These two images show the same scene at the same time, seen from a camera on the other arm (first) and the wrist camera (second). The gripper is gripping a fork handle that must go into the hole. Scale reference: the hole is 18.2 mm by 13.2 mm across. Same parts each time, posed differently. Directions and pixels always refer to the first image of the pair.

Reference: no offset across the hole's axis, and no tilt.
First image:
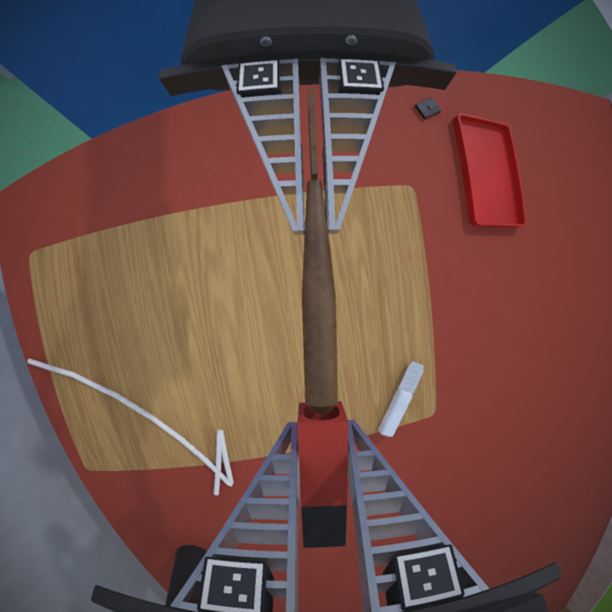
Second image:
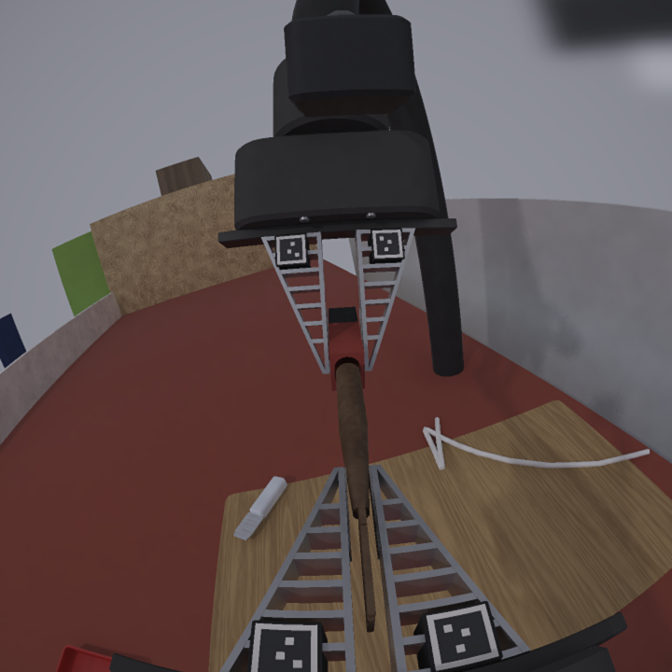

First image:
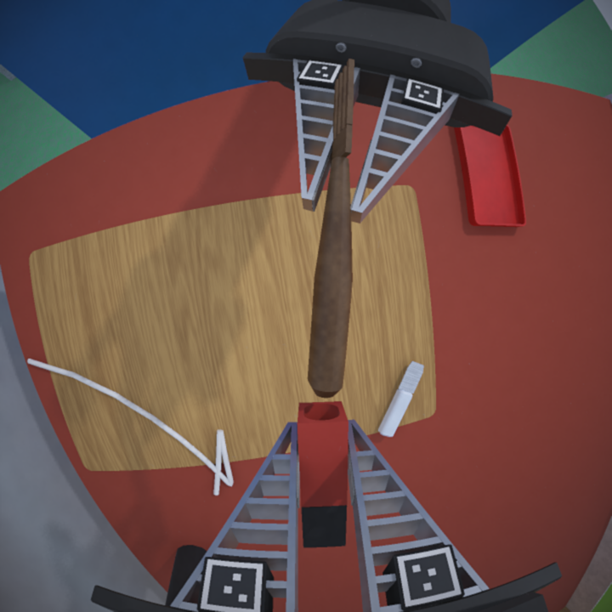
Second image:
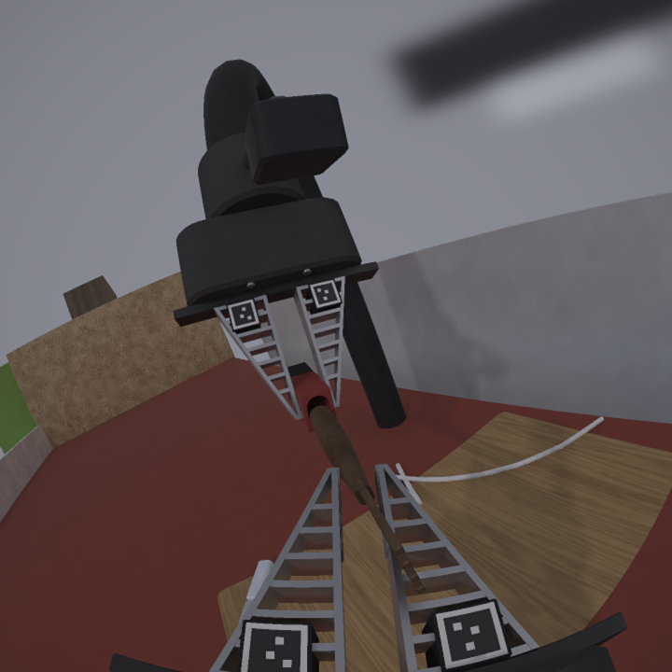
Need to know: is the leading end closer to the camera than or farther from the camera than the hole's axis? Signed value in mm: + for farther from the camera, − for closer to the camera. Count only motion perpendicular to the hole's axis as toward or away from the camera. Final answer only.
1.3
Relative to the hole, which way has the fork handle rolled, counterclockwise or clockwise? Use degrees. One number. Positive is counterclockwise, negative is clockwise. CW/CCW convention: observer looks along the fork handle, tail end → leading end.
11
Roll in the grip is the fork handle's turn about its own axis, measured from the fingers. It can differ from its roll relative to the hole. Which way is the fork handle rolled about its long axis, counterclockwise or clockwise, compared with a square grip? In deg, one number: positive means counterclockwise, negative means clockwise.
21
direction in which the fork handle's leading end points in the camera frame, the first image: [-0.06, 0.99, 0.15]

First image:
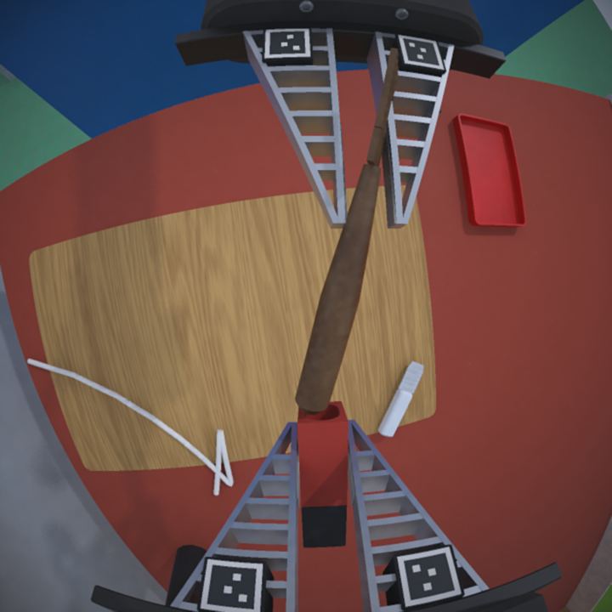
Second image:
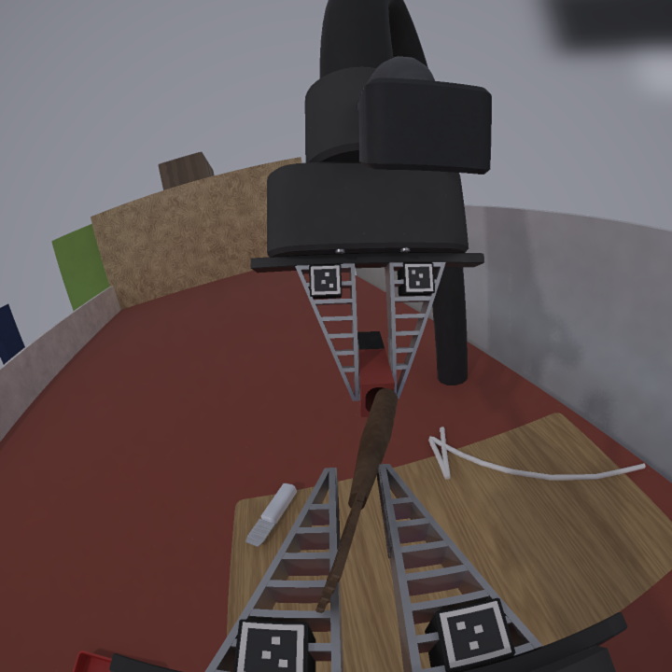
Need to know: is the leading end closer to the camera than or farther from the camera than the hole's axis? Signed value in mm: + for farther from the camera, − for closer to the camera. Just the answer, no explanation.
-2.2
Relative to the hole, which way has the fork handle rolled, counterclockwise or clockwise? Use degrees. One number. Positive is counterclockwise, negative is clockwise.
-14
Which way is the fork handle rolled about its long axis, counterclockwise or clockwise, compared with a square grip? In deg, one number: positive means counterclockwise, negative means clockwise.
-18
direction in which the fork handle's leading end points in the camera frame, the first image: [-0.22, 0.93, 0.28]
